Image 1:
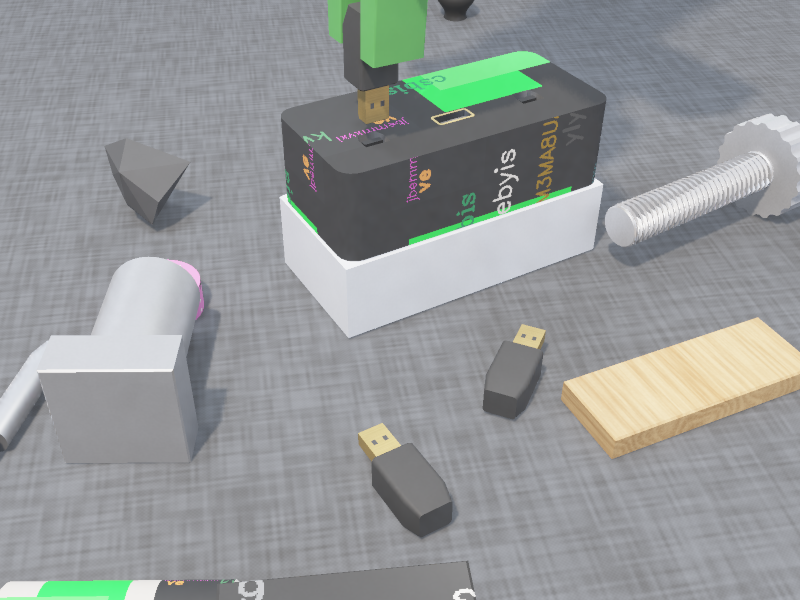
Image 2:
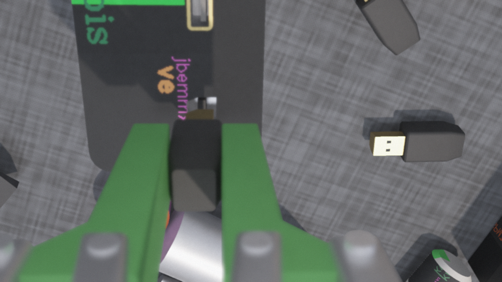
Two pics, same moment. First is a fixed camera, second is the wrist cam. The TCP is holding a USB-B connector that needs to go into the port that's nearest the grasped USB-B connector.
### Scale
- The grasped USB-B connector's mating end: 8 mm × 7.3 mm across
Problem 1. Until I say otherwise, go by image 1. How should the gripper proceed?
It's lined up and straight, so guide it straight in.

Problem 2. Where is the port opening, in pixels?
(372, 138)

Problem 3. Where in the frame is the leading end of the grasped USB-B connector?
(371, 117)

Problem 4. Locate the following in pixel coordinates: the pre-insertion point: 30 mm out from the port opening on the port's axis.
(370, 47)

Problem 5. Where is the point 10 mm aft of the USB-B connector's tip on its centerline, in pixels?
(371, 86)

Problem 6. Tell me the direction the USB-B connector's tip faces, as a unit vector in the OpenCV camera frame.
[-0.01, 0.79, 0.61]

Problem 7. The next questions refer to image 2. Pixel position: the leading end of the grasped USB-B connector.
(199, 122)

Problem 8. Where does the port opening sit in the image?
(201, 112)

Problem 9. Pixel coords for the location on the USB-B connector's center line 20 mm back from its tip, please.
(197, 158)

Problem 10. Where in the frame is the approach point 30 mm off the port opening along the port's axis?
(197, 163)

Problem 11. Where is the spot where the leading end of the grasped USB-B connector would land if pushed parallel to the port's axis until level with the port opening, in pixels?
(200, 111)

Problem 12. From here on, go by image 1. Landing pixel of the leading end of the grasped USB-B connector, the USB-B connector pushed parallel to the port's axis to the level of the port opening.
(372, 138)

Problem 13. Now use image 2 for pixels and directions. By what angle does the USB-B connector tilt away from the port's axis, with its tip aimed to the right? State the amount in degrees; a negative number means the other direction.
0.0
